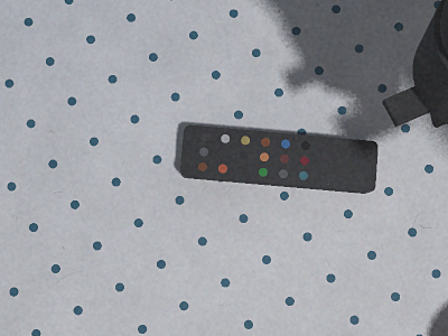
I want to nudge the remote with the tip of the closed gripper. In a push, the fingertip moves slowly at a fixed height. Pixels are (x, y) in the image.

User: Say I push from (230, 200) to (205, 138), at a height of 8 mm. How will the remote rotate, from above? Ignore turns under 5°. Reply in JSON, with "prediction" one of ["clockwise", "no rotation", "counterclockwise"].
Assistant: {"prediction": "clockwise"}
